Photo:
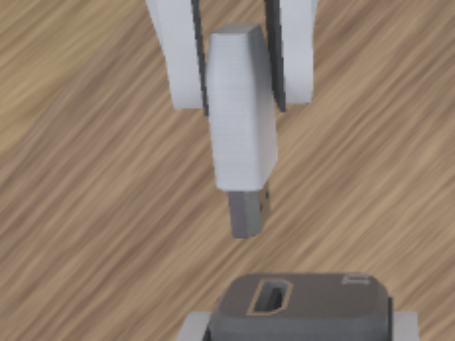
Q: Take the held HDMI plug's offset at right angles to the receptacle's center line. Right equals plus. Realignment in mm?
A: 2.3 mm
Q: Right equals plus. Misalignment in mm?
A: -2.3 mm
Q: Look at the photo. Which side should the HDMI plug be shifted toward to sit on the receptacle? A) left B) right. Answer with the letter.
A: B
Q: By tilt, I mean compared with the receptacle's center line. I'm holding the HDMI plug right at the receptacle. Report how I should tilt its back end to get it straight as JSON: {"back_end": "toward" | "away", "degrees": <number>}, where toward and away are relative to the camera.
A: {"back_end": "away", "degrees": 4}
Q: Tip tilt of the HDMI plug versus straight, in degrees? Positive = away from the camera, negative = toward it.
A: +4°
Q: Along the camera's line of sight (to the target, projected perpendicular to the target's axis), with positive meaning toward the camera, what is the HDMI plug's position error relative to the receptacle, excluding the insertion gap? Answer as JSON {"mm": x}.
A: {"mm": -2.5}
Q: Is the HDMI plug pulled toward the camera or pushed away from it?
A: pushed
